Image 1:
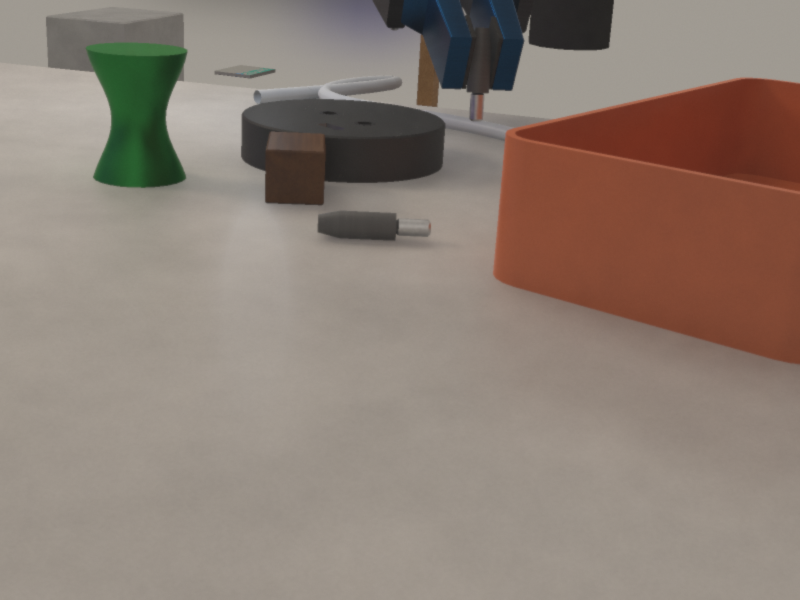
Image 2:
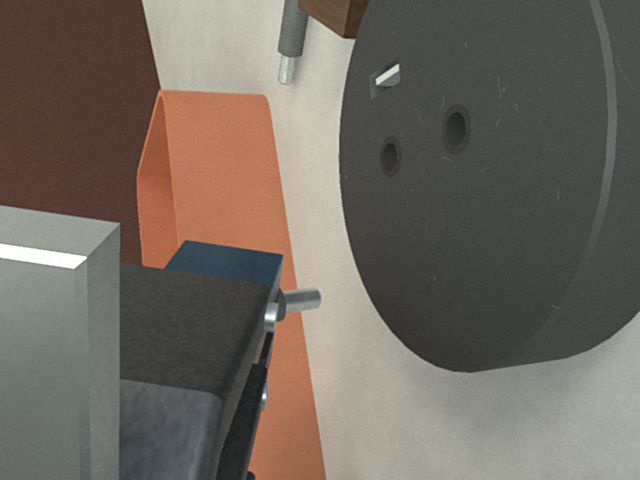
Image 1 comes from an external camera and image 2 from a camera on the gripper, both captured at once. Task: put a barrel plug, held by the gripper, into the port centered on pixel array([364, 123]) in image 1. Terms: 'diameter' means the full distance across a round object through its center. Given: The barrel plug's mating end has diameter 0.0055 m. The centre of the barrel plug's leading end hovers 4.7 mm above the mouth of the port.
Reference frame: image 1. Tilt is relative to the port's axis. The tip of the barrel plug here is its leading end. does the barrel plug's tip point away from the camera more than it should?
no
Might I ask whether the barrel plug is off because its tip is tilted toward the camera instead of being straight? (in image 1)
Yes
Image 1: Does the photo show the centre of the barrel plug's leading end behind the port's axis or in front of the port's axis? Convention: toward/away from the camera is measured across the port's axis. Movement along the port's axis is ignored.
In front
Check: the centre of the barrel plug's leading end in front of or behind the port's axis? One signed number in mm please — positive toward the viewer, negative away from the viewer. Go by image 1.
6
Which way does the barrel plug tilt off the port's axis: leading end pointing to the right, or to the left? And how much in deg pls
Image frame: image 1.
0.9° right
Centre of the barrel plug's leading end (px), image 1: [475, 121]
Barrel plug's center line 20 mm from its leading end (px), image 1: [479, 68]
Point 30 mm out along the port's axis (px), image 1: [368, 46]
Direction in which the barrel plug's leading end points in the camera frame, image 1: [-0.04, 0.97, 0.23]
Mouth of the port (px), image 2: [390, 156]
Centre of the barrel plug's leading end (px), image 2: [318, 297]
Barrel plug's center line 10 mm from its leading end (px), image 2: [281, 302]
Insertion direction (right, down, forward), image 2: [0.92, -0.04, 0.39]
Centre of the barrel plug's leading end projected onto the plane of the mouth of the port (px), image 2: [334, 295]
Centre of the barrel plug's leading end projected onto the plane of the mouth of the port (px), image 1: [474, 133]
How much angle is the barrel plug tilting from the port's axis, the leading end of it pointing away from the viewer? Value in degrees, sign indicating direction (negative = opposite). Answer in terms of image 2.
5.6
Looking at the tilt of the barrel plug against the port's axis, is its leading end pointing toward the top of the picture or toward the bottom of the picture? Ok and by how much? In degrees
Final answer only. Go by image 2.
3.1° up
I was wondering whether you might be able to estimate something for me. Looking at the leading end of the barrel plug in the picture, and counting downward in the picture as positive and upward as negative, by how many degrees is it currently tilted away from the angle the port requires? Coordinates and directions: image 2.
-3.1°
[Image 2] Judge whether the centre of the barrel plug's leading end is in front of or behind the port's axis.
Behind
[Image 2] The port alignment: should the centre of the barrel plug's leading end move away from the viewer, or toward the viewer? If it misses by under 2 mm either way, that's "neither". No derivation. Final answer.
Toward
